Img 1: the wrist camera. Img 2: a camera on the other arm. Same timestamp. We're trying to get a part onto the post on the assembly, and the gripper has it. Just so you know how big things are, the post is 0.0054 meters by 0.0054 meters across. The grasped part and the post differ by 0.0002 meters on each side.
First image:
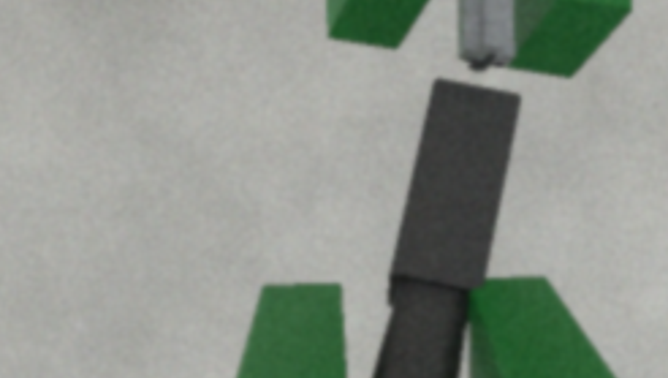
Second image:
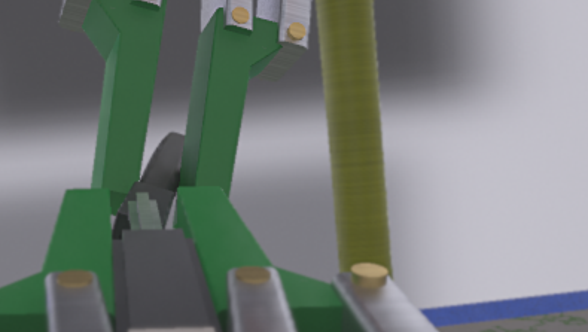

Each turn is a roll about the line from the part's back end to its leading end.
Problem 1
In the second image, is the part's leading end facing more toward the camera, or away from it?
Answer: toward

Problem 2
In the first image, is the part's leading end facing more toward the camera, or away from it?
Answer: away
